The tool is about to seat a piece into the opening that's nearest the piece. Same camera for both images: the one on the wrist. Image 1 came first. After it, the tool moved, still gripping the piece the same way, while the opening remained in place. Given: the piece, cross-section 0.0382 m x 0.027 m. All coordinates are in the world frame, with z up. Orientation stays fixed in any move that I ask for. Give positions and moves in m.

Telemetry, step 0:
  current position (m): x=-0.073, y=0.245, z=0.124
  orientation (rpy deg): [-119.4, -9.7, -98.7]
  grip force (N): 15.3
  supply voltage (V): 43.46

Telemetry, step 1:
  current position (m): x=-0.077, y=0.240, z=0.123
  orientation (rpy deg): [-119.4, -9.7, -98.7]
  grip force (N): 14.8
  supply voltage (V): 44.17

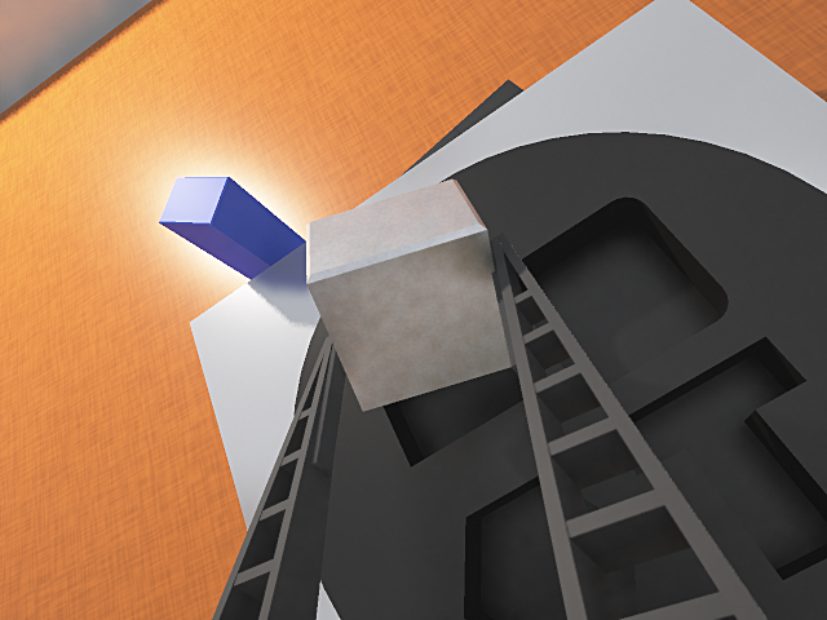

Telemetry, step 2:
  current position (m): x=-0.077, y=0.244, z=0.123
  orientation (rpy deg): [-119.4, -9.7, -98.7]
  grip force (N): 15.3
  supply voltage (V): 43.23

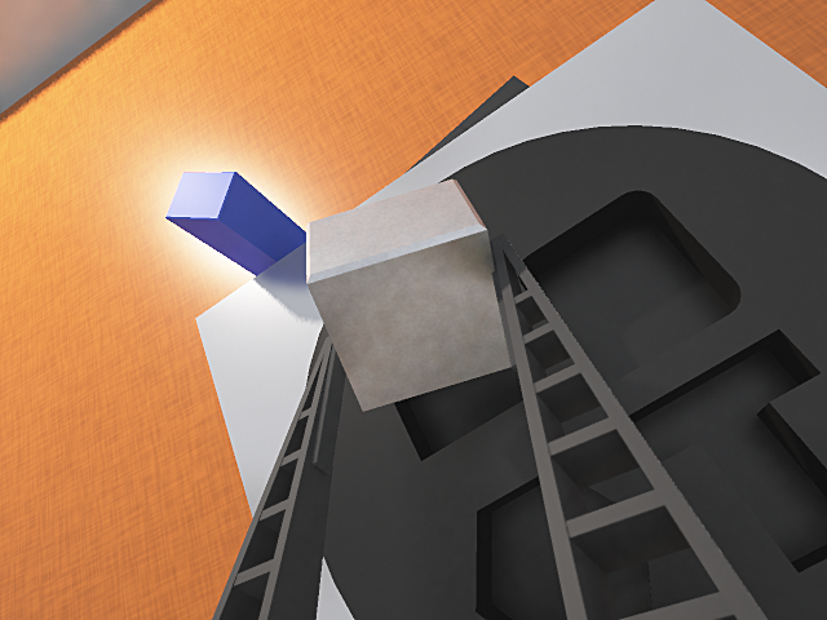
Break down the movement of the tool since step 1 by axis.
x=0.000, y=0.004, z=0.000
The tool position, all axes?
x=-0.077, y=0.244, z=0.123
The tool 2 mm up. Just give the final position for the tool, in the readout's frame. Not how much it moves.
x=-0.077, y=0.244, z=0.125
